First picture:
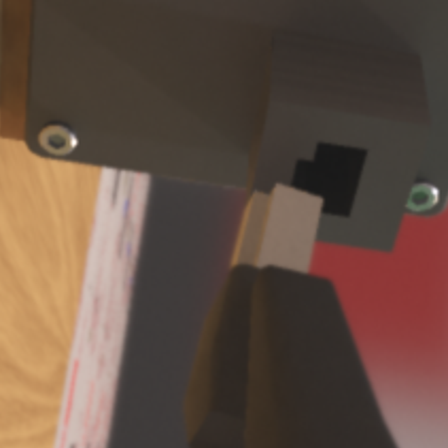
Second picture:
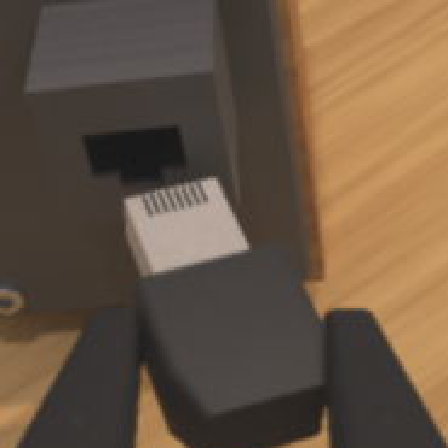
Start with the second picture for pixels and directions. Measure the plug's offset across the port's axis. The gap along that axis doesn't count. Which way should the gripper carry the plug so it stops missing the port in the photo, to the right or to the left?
It should carry it to the left.

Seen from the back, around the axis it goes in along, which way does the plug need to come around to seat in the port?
Counterclockwise

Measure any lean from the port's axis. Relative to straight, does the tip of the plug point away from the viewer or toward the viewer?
toward

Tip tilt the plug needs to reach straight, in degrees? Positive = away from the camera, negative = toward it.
+2.5°

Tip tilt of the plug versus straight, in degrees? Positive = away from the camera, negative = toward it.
-2.5°

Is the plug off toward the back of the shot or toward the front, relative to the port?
Toward the back

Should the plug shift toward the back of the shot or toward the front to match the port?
Toward the front

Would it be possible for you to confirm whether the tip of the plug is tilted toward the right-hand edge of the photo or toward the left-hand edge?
It is tilted toward the left-hand edge.
